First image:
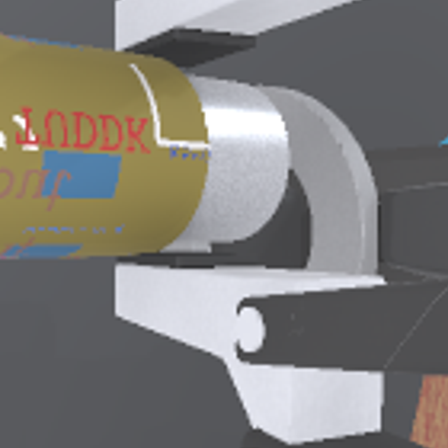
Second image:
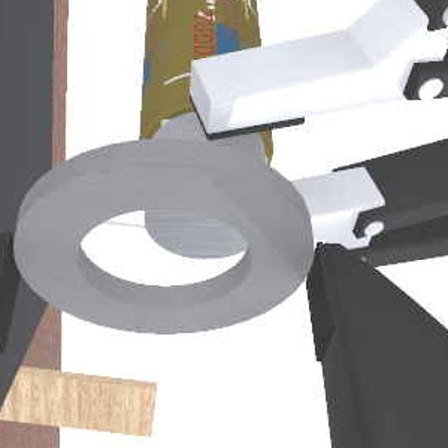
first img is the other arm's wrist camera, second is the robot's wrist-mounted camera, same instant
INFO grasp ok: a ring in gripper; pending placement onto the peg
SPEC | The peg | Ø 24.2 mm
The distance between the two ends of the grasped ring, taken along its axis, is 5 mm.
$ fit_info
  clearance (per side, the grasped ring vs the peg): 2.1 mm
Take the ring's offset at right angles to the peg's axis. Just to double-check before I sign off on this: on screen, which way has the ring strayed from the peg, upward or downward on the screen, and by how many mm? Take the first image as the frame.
Downward, 10.7 mm
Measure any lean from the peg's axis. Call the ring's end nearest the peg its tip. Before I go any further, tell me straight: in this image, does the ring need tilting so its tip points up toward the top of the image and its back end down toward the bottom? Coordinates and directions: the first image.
Yes
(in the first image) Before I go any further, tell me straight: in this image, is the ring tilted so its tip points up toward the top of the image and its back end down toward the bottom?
No
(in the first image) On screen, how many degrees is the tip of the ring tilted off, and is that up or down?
2.4°, down
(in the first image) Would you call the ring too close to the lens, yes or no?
No
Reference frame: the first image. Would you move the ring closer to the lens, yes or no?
Yes
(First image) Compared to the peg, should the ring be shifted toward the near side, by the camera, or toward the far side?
Toward the near side, 7.6 mm.
